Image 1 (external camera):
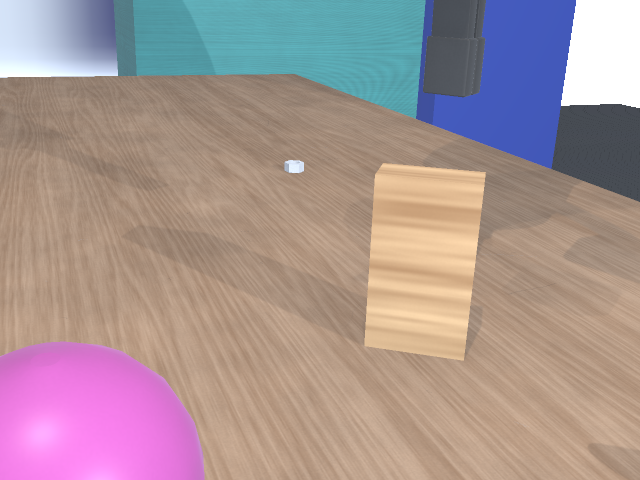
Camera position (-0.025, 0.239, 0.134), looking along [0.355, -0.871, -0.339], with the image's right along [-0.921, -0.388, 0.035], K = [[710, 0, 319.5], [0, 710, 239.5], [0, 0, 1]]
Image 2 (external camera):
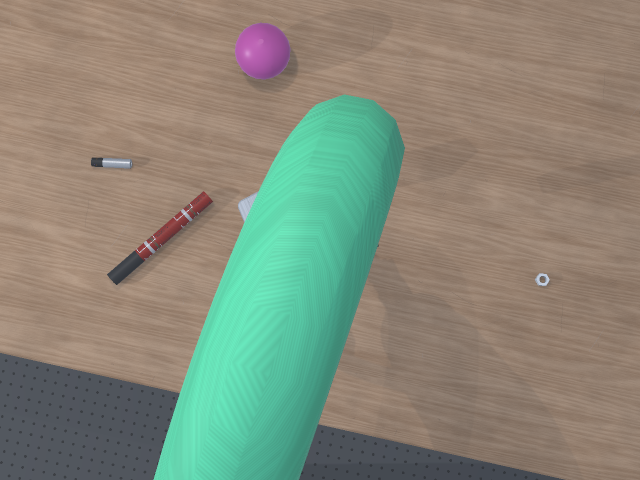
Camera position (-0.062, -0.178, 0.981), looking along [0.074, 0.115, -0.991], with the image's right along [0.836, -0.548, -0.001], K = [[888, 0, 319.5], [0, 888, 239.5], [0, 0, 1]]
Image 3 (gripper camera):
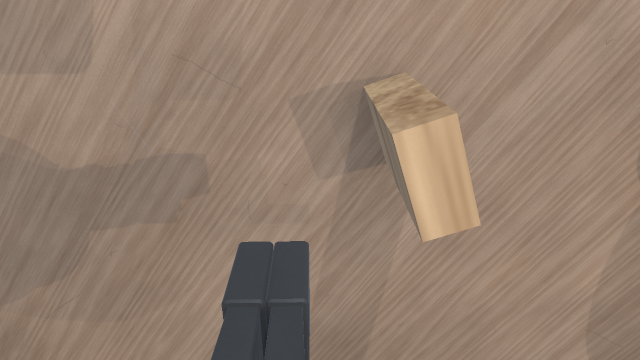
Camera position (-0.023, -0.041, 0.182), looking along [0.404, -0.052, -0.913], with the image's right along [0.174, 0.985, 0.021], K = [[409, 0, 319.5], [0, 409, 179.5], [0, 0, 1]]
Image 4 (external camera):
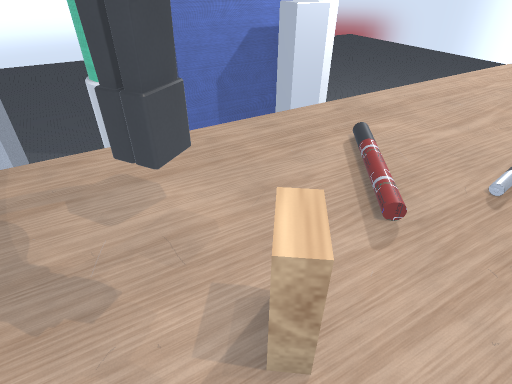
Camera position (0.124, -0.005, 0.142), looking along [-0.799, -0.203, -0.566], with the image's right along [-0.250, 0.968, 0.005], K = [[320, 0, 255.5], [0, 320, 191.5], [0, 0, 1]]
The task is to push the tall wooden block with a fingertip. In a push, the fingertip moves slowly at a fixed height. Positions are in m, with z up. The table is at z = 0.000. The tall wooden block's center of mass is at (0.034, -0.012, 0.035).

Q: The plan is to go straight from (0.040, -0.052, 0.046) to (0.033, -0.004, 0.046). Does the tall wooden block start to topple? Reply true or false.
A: true
